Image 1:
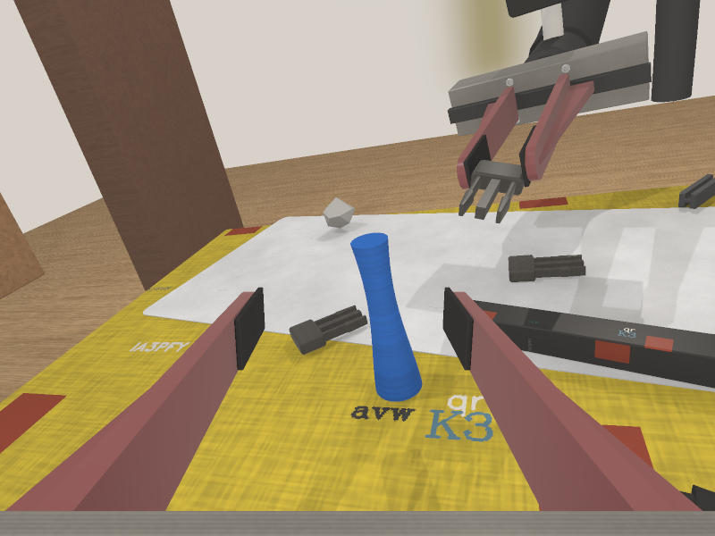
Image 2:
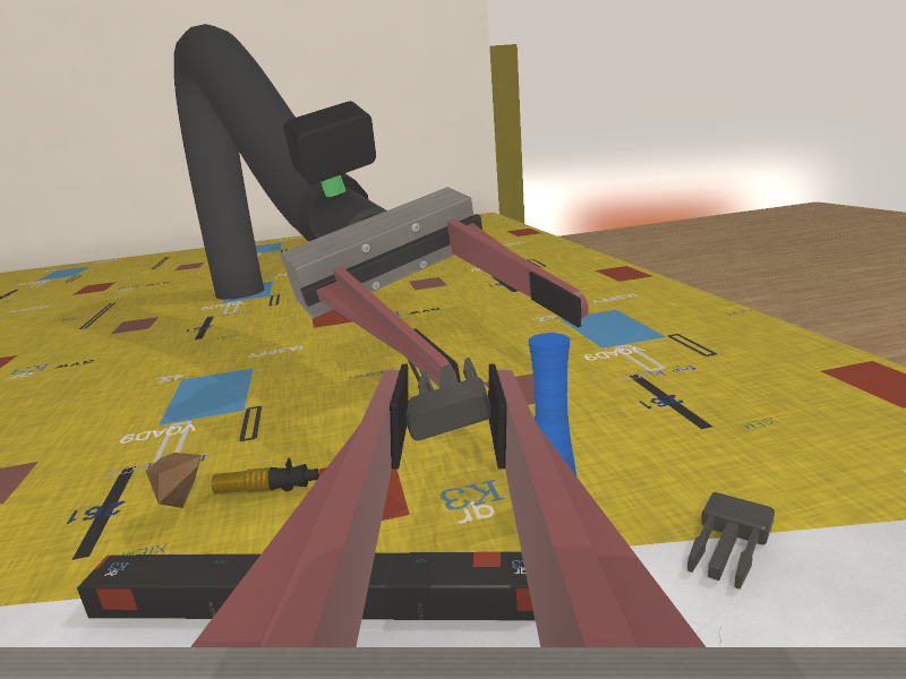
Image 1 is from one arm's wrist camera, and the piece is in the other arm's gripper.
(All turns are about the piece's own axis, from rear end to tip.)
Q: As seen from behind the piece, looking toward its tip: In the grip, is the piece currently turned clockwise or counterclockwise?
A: counterclockwise
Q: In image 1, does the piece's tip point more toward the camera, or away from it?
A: toward
